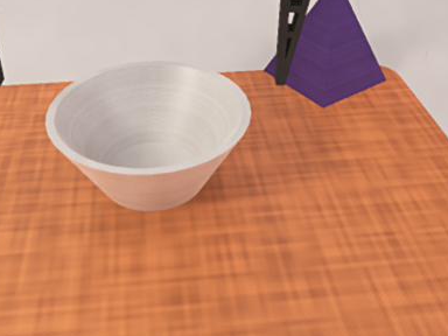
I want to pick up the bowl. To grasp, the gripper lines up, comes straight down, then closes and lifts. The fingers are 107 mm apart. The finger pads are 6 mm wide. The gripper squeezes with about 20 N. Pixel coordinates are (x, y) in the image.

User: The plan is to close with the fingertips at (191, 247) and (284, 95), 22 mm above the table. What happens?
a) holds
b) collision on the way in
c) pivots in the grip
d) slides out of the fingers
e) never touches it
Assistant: d
